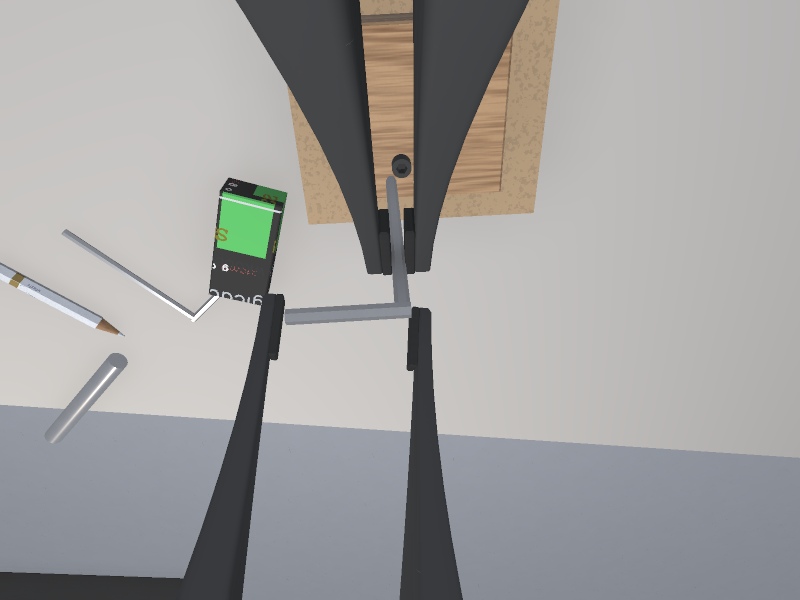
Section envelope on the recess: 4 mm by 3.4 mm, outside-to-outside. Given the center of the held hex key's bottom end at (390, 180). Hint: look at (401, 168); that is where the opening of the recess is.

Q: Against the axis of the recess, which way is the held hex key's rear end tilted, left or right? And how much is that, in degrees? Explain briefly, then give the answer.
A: Tip at (390, 180)
50 mm back along its center line: (398, 256)
If it were straight, that would be at (395, 253)
The difference has a component of 2.5 px right
At about 3.94 px/mm, that's 2.5 / 3.94 = 0.6 mm
Its rear end leans asin(0.6 / 50) = 1° that way, so its tip points left
Answer: Right, 1°

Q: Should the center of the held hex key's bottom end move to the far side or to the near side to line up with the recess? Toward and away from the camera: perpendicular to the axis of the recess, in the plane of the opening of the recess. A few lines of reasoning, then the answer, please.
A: Tip at (390, 180), recess at (401, 168)
Gap along the axis ≈ 6.1 mm
Pushed straight in, it lands at (390, 173)
Its miss has a component of 3.9 px to the far side
Scale that way ≈ 2.83 px/mm
Offset = 3.9 / 2.83 = 1.4 mm
Answer: Near side

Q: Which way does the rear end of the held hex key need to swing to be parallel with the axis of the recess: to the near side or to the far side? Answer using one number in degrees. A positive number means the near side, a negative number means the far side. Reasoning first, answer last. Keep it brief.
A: If it were straight, the held hex key would be seen about 21° from end-on
It's seen about 22° from end-on
Its rear end leans 22 - 21 = 1° to the far side, so its tip points to the near side
Answer: 1

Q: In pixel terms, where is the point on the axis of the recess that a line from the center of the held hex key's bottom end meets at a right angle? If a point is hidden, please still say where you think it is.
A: (402, 175)
